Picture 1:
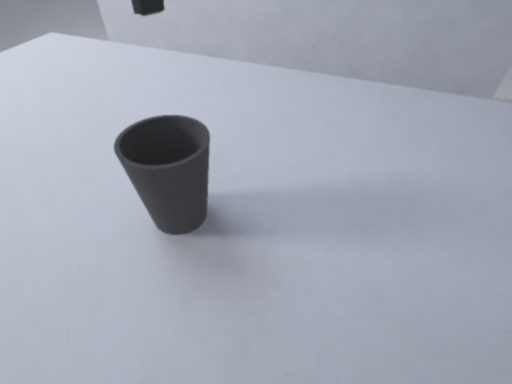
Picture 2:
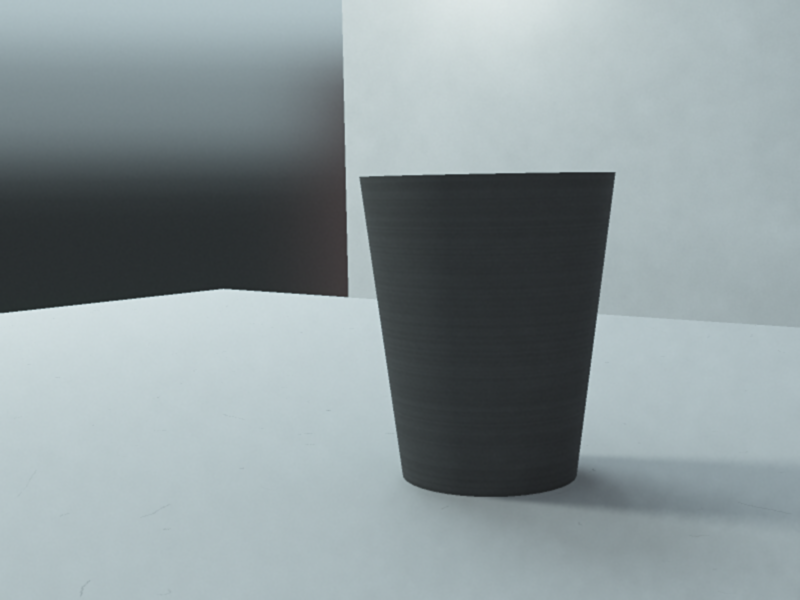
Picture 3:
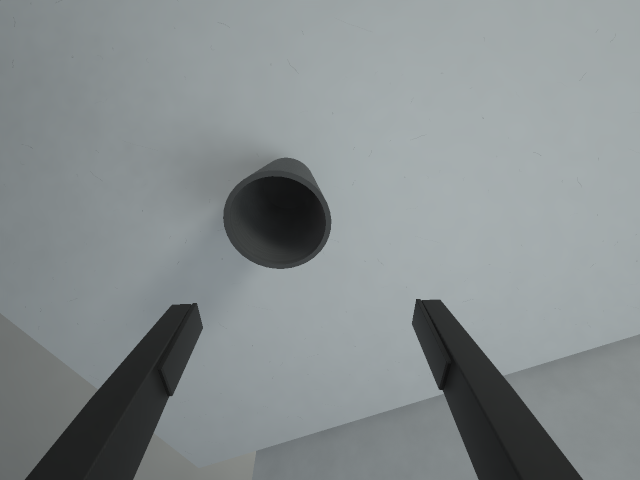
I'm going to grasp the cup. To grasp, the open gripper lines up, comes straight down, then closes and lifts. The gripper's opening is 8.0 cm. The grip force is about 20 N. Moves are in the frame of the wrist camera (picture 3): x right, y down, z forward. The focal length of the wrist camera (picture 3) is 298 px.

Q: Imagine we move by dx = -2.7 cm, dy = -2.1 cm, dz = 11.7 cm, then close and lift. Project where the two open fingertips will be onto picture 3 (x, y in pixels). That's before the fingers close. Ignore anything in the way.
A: (226, 249) and (331, 248)

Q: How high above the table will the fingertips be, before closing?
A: 5.7 cm

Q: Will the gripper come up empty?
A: Yes

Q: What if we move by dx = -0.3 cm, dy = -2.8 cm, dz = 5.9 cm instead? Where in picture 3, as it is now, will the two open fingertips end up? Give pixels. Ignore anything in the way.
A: (237, 240) and (376, 238)

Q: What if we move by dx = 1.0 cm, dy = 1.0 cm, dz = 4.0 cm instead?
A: (251, 314) and (407, 311)

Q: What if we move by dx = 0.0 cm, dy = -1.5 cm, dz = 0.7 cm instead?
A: (207, 274) and (408, 270)

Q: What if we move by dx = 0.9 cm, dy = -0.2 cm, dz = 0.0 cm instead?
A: (223, 310) and (436, 307)
